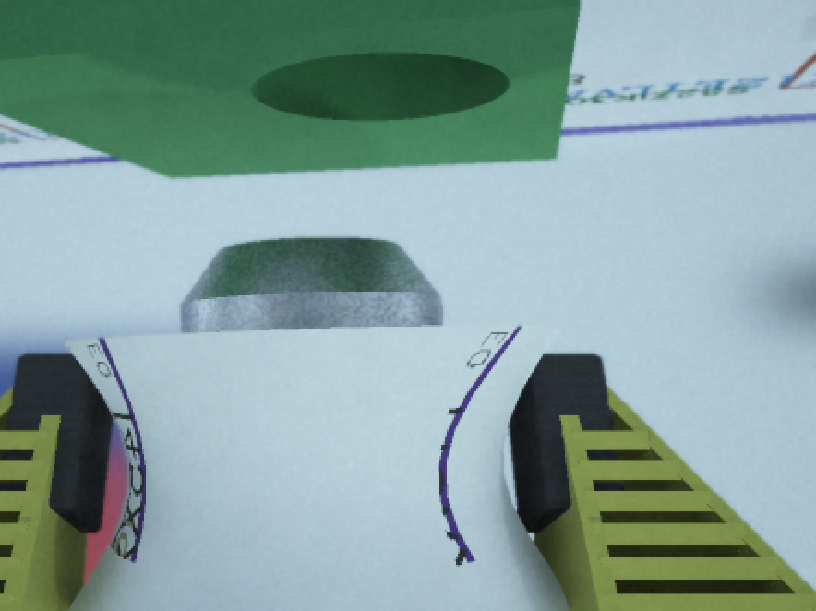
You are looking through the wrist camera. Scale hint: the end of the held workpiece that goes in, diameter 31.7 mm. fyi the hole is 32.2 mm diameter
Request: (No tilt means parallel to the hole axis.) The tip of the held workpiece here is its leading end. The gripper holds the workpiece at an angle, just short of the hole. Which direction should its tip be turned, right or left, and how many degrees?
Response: Right, 2 degrees
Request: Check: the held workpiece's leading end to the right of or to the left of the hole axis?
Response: left
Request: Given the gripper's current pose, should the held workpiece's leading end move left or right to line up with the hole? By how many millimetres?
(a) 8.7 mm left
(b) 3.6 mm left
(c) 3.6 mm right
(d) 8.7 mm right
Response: d
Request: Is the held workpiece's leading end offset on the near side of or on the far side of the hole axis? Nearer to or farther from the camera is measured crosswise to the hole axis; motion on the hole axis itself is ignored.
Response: near side
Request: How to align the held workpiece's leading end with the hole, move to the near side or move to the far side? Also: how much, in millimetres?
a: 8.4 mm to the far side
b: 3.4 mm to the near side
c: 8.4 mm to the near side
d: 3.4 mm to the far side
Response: d
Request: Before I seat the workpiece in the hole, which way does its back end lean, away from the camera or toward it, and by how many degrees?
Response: Toward the camera, by 3 degrees.
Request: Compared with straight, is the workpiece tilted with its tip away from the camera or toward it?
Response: It's tilted with its tip away from the camera.
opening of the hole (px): (378, 91)
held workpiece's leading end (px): (309, 250)
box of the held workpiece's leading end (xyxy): [218, 236, 400, 261]
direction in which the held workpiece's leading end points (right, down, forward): [-0.03, -1.00, 0.06]
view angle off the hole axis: 75°
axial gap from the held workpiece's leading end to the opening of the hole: 20.2 mm
